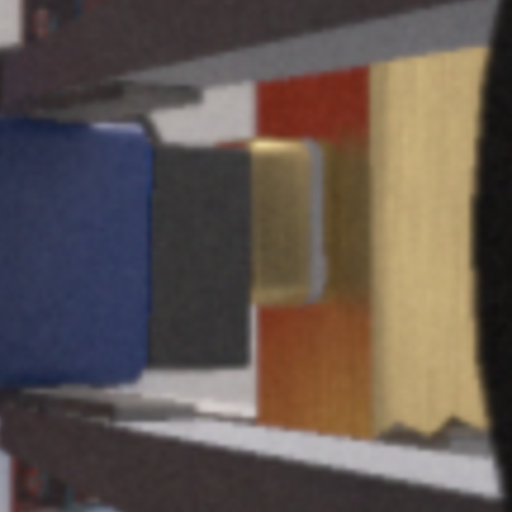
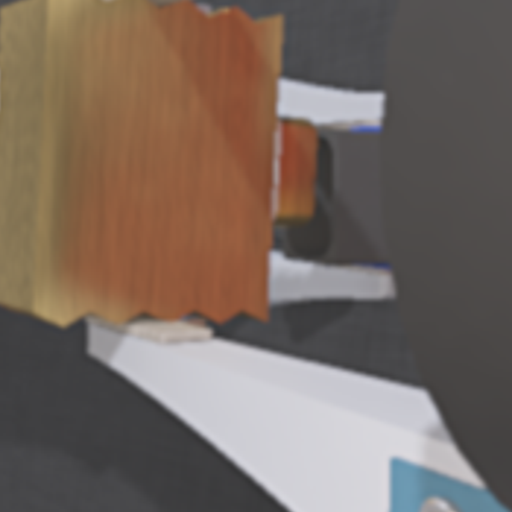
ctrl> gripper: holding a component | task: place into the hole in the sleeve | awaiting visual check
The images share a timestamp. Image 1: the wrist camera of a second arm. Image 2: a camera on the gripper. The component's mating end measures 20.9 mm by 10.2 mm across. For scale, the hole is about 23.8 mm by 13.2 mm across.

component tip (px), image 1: [227, 222]
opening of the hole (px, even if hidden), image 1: [208, 259]
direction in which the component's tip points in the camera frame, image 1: [-0.85, 0.02, -0.53]
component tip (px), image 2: [298, 172]
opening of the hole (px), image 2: [309, 196]
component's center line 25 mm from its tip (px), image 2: [191, 164]
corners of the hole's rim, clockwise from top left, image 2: [289, 137], [334, 135], [331, 259], [286, 254]
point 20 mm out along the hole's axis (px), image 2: [227, 196]
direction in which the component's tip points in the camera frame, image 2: [0.88, 0.04, 0.47]
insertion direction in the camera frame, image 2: [0.88, 0.01, 0.47]
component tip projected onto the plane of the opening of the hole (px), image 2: [316, 172]
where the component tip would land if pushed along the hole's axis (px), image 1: [199, 221]
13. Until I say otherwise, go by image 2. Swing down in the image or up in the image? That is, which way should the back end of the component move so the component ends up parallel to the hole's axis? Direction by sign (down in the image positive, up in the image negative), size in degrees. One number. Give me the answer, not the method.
2
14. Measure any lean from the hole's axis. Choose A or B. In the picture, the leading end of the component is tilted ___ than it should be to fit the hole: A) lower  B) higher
A
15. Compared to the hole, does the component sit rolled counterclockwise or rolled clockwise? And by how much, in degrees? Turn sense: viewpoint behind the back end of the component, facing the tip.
0°
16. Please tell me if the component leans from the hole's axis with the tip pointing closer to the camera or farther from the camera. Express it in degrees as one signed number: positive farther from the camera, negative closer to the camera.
0
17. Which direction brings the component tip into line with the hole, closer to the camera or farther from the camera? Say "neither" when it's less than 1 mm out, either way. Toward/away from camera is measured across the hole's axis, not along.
farther
